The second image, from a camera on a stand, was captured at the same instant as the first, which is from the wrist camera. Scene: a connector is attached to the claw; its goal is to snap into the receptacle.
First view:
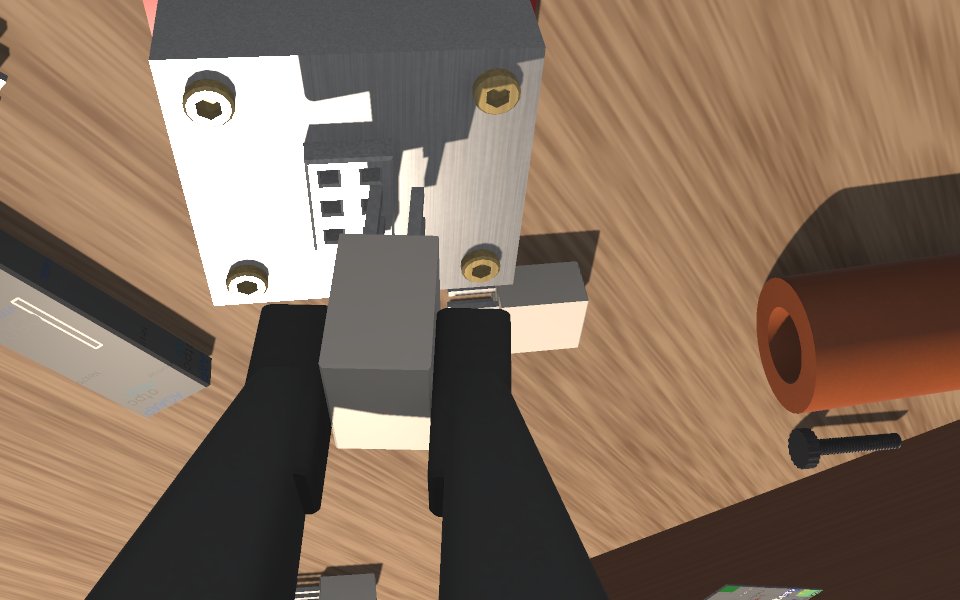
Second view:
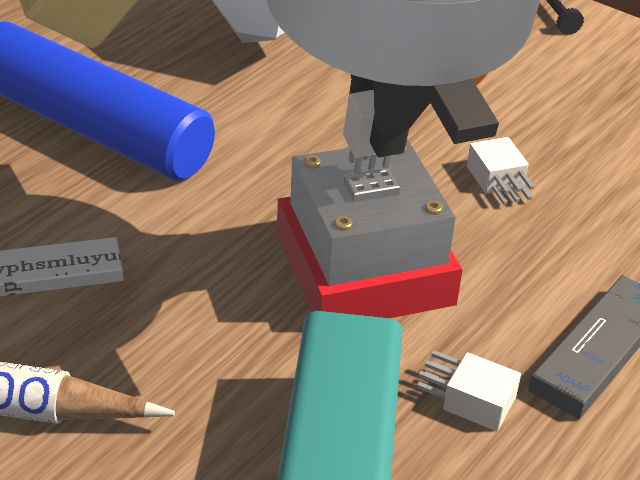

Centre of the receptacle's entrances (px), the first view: (352, 207)
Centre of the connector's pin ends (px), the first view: (399, 220)
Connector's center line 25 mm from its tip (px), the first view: (382, 383)
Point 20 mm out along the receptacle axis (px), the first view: (362, 330)
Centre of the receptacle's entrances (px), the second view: (372, 180)
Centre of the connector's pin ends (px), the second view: (368, 164)
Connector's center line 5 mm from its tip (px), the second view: (370, 153)
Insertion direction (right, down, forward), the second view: [-0.04, 0.76, 0.65]
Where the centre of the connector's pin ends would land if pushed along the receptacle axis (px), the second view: (367, 169)
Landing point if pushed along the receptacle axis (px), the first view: (397, 207)
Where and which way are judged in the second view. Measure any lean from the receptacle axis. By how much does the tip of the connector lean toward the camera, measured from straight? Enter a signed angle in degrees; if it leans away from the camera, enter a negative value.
-8.4°
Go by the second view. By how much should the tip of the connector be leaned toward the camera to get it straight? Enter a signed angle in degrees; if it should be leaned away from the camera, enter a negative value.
8.4°
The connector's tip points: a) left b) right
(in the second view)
a
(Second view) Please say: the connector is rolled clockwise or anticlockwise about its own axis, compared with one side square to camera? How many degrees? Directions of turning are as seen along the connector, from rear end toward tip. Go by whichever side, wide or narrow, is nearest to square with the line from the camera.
Anticlockwise, 28.4°
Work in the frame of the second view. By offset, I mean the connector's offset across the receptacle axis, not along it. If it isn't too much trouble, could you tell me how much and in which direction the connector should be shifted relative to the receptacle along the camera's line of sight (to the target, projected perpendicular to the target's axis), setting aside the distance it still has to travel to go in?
5.5 mm toward the camera
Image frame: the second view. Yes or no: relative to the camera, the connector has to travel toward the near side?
Yes
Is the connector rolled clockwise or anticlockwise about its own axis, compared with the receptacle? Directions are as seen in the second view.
Anticlockwise
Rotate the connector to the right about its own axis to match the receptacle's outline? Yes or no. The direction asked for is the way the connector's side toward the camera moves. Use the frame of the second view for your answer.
No
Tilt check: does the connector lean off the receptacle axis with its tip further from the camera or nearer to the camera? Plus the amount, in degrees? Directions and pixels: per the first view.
Further, 0.1°
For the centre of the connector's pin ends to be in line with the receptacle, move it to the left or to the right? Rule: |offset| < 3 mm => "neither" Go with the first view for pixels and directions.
Left
